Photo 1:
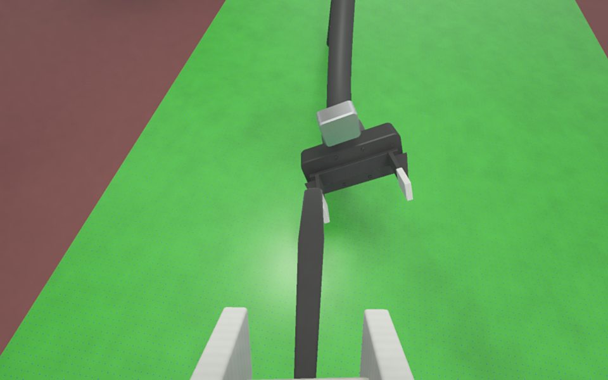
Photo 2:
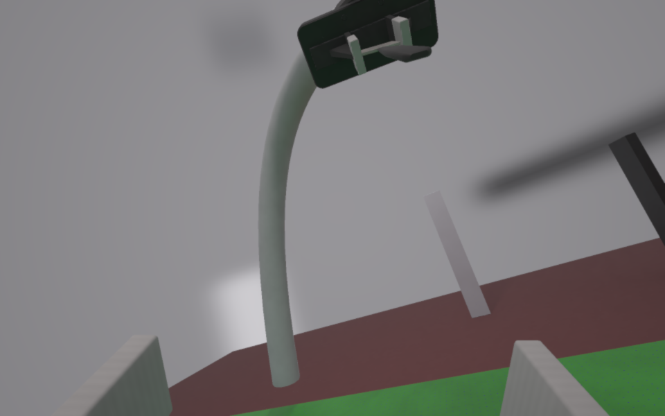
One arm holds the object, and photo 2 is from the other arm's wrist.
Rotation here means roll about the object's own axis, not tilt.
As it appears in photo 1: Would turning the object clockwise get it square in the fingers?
yes
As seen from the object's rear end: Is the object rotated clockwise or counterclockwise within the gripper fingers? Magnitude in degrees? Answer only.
counterclockwise, 5°
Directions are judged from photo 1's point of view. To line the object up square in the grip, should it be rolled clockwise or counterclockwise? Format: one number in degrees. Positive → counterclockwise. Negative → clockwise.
-5
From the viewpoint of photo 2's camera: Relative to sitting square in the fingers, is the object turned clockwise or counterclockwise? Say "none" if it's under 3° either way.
clockwise
